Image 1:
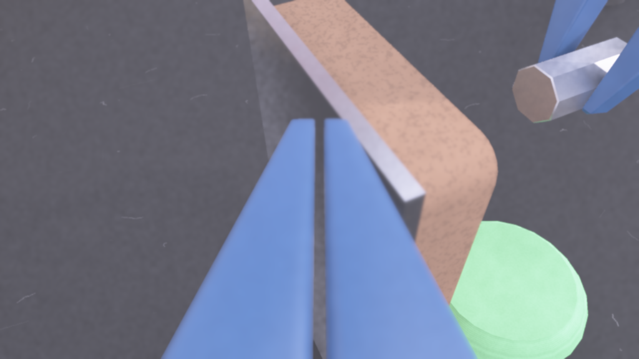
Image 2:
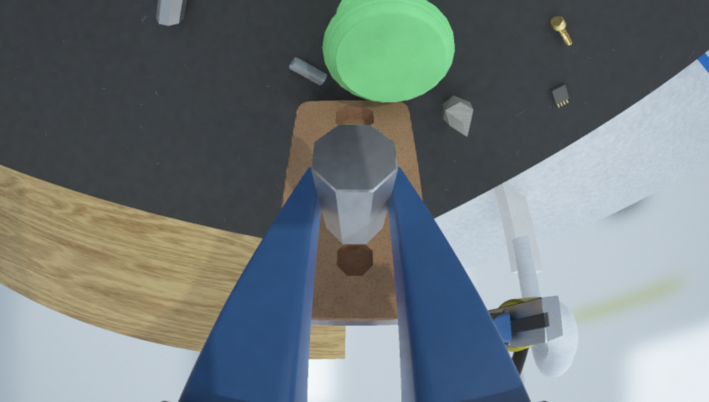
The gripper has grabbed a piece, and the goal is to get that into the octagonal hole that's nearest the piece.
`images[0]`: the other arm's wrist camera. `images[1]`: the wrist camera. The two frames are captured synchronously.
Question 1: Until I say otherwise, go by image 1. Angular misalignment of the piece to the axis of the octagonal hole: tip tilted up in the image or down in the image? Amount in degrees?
0.2 degrees up
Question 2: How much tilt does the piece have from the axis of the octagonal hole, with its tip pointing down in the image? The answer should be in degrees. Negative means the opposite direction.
-0.2
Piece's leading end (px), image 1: [533, 95]
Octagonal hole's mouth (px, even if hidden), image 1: [390, 145]
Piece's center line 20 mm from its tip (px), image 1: [580, 78]
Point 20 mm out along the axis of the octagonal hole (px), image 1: [447, 125]
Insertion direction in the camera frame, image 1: [-0.91, 0.33, -0.26]
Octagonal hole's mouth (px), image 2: [354, 258]
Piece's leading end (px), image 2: [354, 217]
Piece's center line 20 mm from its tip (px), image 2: [354, 188]
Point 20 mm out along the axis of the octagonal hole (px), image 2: [354, 247]
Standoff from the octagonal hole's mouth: 53 mm
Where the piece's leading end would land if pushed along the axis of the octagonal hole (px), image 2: [354, 257]
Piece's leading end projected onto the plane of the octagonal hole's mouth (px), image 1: [390, 146]
